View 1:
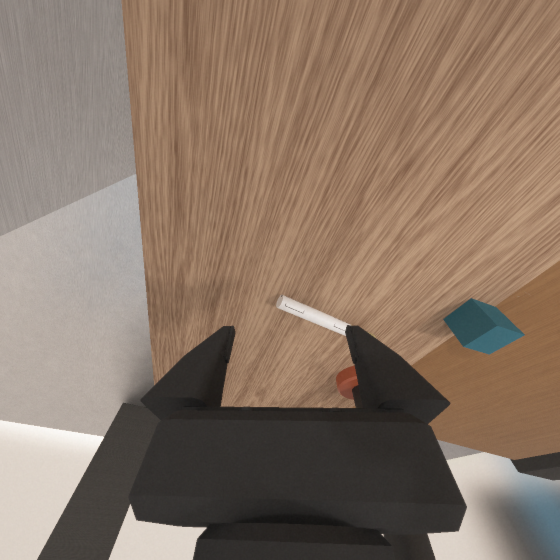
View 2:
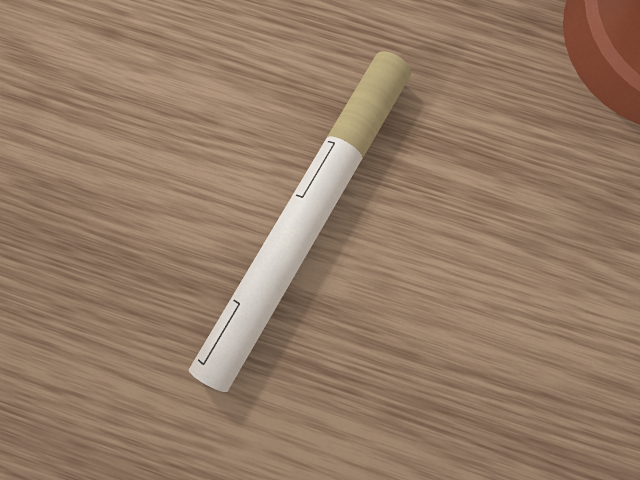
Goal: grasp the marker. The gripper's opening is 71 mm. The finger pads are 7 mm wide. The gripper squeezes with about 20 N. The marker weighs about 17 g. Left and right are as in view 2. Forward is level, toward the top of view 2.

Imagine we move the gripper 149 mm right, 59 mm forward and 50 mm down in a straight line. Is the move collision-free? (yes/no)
yes
